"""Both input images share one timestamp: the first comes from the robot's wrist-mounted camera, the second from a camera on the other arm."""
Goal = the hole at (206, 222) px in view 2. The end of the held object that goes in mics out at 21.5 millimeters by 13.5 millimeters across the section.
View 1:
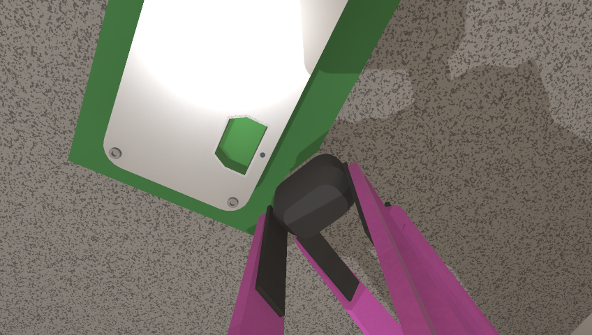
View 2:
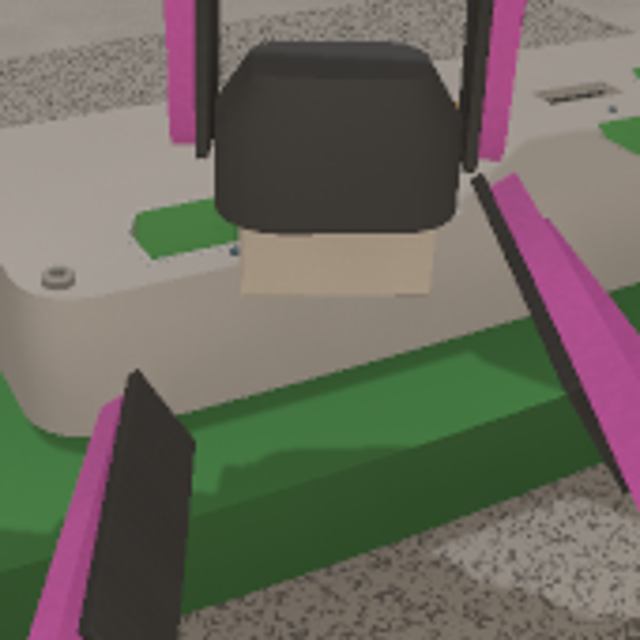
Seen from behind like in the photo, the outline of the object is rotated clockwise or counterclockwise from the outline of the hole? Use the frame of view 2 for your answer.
clockwise
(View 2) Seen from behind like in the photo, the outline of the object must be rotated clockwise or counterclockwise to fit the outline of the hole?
counterclockwise
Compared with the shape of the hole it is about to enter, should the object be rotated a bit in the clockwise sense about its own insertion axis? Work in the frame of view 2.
No
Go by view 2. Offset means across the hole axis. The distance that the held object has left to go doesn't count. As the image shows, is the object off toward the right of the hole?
Yes
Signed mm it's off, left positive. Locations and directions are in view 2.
-16 mm
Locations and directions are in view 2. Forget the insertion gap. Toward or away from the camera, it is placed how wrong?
Too much toward the camera
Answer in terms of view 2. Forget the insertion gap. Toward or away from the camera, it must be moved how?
Away from the camera
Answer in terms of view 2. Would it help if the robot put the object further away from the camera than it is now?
Yes
